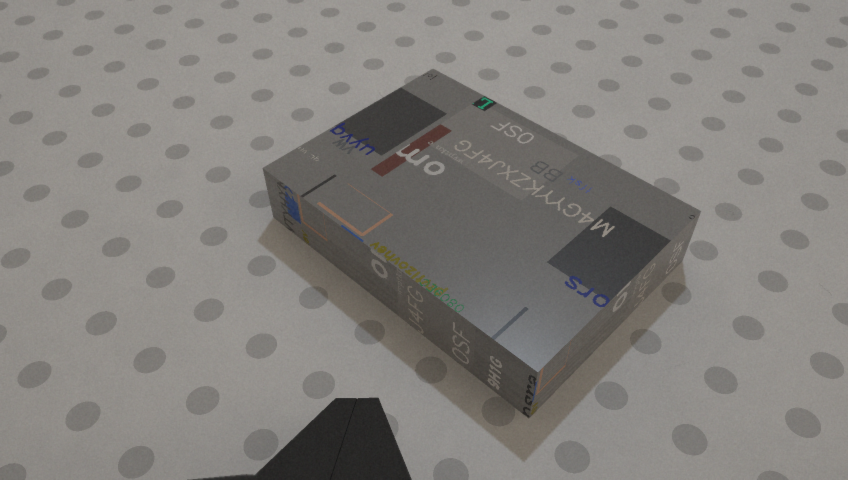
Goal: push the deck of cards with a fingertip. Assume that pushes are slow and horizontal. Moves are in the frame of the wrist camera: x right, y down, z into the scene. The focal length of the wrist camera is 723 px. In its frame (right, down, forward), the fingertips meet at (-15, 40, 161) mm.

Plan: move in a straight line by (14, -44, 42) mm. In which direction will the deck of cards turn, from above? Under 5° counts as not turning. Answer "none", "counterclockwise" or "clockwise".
clockwise

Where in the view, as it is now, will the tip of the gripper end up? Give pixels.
(422, 227)

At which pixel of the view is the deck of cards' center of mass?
(472, 214)

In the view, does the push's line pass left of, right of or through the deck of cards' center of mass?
Left of it
